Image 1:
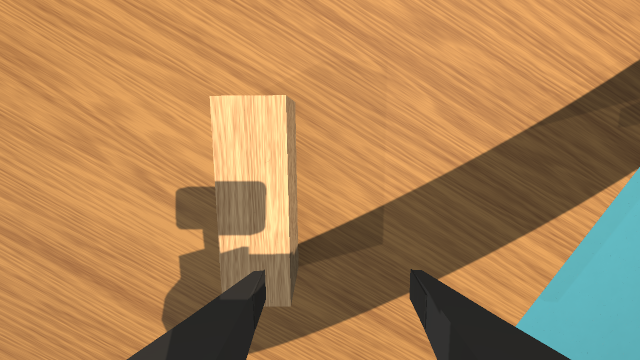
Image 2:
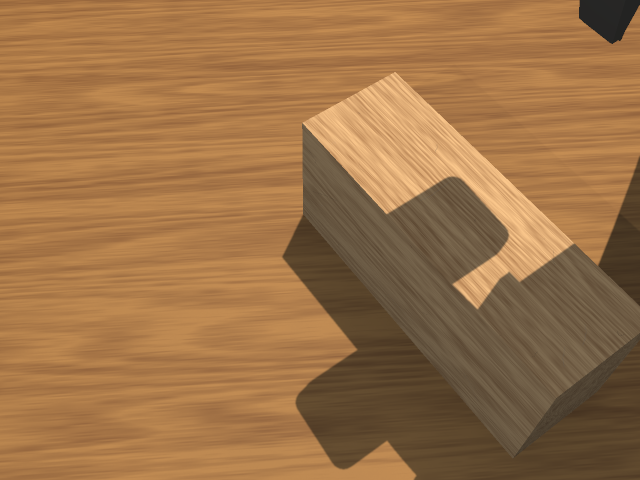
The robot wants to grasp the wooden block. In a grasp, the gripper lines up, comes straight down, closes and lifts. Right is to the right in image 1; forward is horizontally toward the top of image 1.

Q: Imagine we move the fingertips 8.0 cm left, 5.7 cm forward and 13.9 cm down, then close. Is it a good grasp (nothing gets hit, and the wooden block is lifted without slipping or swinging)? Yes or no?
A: No

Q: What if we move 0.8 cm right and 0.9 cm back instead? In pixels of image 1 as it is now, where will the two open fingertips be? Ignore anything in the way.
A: (282, 300) and (425, 300)

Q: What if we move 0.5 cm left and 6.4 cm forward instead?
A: (250, 153) and (404, 152)
